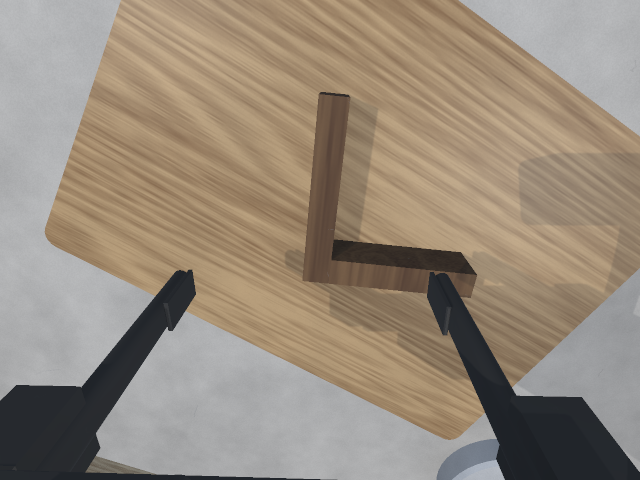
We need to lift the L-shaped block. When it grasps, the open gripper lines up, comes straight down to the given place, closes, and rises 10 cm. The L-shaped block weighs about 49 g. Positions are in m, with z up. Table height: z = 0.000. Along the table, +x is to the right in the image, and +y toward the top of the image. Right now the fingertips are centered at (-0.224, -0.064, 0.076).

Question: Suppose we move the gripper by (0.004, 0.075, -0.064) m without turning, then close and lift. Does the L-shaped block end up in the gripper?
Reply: Yes

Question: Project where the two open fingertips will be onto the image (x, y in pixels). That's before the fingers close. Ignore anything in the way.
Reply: (225, 92) and (424, 91)

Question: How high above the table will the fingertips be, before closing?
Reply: 0.012 m

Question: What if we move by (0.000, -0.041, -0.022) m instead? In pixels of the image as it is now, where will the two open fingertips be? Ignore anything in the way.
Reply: (218, 329) and (409, 332)

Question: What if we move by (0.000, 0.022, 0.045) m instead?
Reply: (136, 292) and (469, 296)
